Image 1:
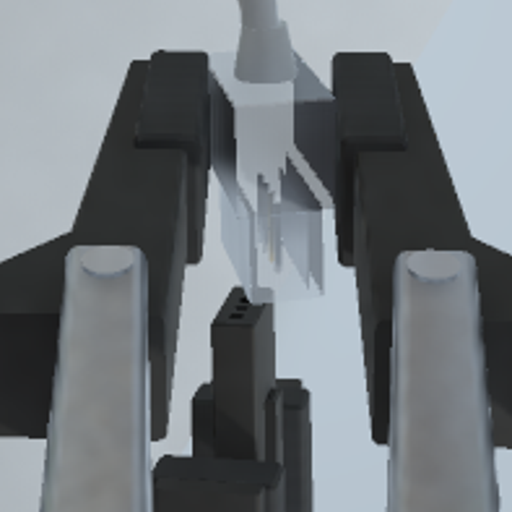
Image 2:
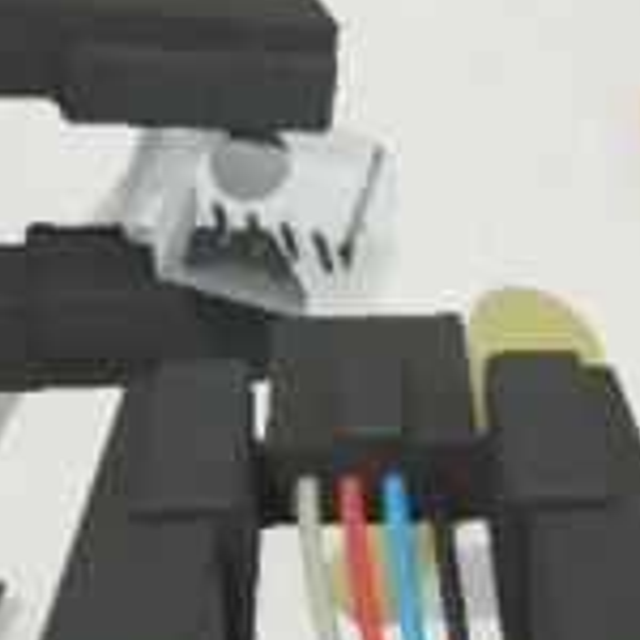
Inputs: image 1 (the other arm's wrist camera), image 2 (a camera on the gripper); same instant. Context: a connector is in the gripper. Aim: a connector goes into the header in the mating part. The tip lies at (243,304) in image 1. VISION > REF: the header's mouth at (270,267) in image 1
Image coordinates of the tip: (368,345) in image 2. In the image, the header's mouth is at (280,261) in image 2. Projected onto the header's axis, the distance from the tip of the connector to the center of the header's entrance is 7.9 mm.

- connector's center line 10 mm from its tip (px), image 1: (245,382)
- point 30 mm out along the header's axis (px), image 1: (275,494)
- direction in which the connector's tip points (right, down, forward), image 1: [-0.03, -1.00, -0.07]
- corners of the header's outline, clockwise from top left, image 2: (201,201), (381,254), (356,319), (177,268)
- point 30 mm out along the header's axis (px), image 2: (328,421)
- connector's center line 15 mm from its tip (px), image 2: (371,425)
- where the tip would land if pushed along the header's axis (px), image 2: (354,307)
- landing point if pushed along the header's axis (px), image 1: (241,245)
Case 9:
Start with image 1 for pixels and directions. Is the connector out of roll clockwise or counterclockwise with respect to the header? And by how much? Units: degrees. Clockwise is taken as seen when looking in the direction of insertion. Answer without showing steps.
22 degrees counterclockwise
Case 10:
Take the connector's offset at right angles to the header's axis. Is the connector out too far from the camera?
Yes
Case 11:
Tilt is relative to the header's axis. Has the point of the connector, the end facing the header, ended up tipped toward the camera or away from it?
Away from it
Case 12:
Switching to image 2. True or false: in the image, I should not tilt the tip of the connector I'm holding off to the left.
False
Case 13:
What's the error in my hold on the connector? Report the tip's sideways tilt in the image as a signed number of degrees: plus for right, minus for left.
7°
